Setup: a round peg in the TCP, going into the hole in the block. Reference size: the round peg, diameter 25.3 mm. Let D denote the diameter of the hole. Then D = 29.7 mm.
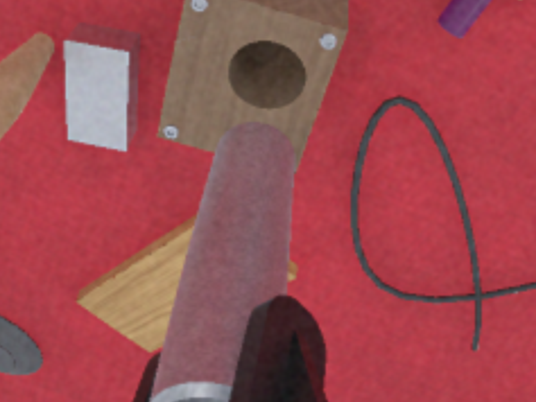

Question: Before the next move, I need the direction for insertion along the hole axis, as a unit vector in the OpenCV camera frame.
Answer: [-0.06, -0.54, 0.84]

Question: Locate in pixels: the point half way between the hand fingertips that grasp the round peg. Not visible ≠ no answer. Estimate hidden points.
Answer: [238, 335]

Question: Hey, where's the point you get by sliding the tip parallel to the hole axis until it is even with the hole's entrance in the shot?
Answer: [271, 81]

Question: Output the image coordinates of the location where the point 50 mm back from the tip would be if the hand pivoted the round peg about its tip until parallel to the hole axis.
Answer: [234, 272]

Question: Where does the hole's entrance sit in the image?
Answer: [266, 75]

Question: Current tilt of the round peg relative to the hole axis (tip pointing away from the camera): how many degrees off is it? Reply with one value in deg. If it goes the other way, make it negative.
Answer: 9

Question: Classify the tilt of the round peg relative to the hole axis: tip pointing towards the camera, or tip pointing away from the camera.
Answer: Away

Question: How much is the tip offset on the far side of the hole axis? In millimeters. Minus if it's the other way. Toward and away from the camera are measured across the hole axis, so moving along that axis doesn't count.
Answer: 2

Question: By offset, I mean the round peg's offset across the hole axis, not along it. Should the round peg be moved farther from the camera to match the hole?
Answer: No

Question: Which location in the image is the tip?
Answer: [256, 155]

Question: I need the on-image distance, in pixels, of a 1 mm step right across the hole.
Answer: 2.7

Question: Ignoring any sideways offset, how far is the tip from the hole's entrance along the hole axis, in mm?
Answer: 45 mm

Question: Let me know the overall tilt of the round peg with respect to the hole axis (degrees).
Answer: 9 degrees
